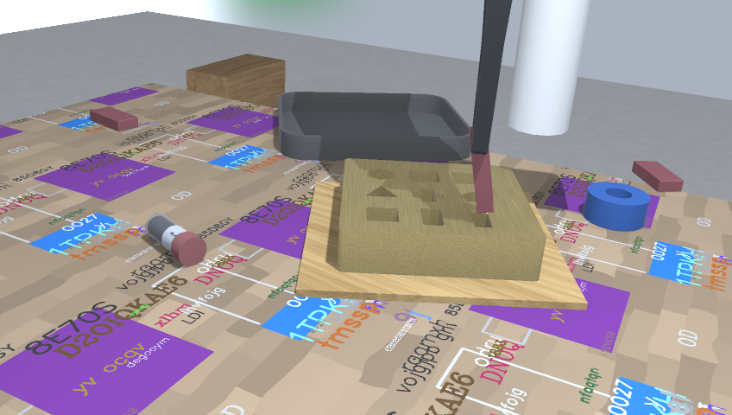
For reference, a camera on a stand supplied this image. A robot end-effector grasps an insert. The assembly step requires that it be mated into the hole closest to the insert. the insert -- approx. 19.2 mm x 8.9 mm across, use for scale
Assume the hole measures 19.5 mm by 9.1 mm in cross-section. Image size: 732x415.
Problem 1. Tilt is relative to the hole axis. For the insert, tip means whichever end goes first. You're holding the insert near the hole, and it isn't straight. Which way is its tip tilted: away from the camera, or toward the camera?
away
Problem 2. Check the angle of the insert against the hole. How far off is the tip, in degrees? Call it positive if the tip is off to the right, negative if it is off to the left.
+11.3°
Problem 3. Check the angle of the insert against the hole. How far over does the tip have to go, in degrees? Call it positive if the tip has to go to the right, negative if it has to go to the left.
-11.3°
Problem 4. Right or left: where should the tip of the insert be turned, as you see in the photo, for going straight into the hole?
left
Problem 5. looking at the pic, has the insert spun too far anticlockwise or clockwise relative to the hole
clockwise
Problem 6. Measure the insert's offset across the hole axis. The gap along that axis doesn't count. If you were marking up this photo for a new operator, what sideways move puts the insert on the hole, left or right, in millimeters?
Left, 1.0 mm
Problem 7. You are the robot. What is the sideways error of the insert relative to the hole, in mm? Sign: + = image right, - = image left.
+1.0 mm
